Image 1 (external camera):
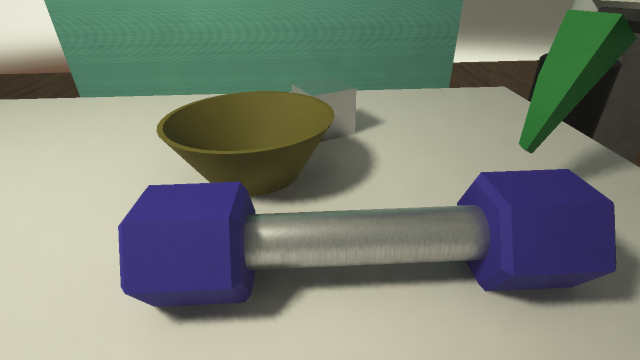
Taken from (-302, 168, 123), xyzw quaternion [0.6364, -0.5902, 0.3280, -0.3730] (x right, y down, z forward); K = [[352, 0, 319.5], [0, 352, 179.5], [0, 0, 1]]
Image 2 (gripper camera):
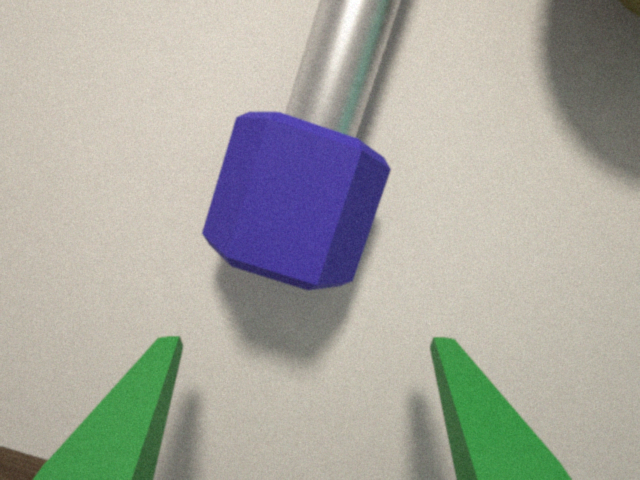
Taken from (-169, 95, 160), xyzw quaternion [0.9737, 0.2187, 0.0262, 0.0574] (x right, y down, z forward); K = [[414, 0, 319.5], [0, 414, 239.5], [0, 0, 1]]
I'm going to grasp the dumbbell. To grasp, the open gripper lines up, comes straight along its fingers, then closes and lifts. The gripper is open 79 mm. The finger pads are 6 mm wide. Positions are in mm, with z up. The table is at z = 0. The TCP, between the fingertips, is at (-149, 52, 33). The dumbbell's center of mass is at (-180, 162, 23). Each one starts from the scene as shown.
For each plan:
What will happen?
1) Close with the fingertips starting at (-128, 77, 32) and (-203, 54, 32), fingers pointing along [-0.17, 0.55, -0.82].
A finger catches its edge, and pushes it aside.
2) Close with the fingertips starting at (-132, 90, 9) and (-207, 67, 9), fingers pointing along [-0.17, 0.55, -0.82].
It swings in the fingers, since they grip too far from its center of mass.
